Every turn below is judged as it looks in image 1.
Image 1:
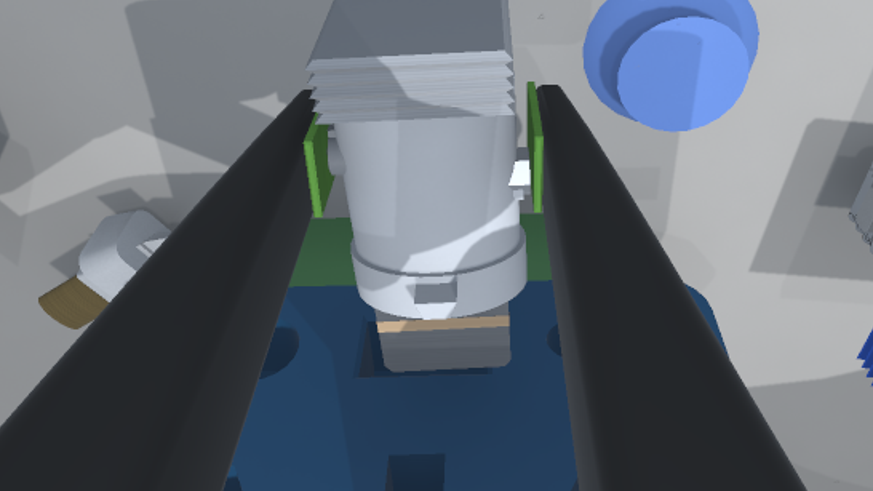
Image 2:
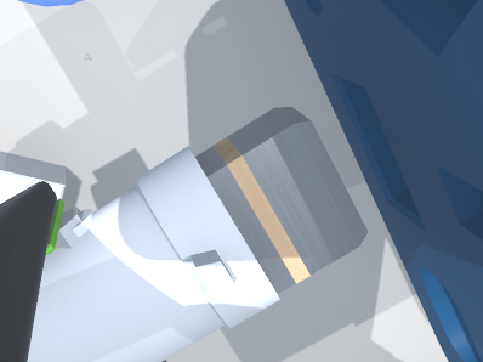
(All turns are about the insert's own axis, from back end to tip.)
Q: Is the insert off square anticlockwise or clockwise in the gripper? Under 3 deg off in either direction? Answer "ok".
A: ok
